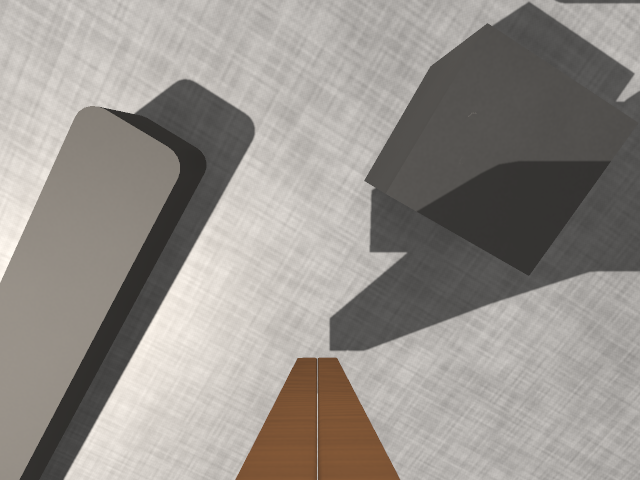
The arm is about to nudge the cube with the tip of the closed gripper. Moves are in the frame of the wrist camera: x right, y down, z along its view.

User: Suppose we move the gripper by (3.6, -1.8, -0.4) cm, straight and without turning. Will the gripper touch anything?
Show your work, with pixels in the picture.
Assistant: Path of the gripper's tip: (317, 373) to (448, 312)
Height above the table: 1.3 cm to 1.3 cm
Nothing is in the way.
Answer: No.
